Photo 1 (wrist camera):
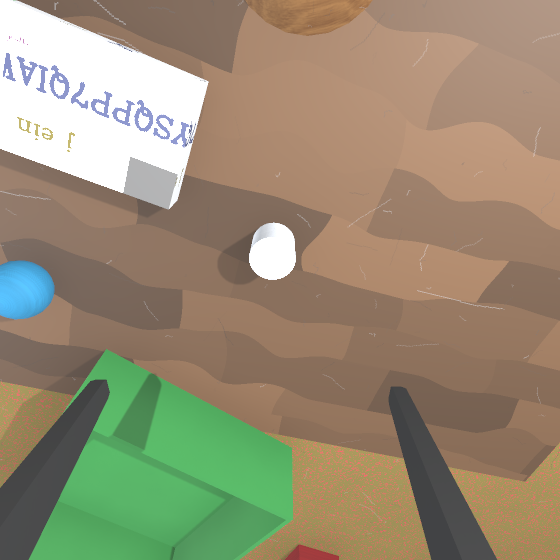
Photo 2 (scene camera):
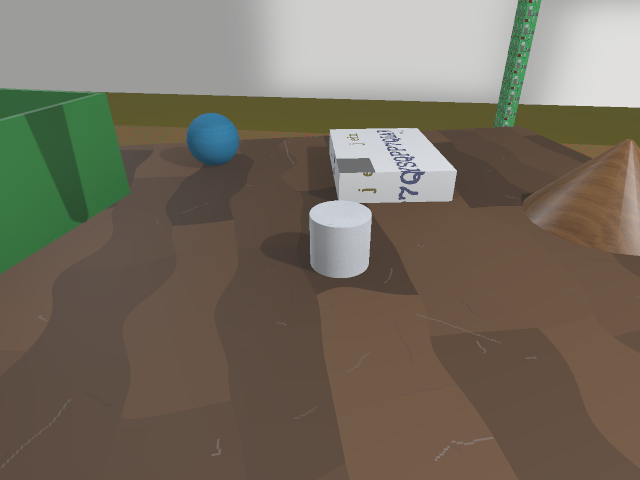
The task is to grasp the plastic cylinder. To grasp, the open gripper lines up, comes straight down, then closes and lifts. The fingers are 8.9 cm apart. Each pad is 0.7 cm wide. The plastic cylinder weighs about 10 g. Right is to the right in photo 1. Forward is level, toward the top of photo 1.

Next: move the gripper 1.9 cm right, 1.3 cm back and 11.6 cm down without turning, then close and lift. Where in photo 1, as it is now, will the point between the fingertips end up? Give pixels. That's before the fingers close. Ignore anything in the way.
(297, 267)

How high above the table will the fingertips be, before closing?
0.4 cm

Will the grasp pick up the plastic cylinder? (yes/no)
no

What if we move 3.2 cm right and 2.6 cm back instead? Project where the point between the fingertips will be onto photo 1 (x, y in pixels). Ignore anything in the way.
(343, 446)

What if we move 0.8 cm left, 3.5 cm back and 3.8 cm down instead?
(241, 387)
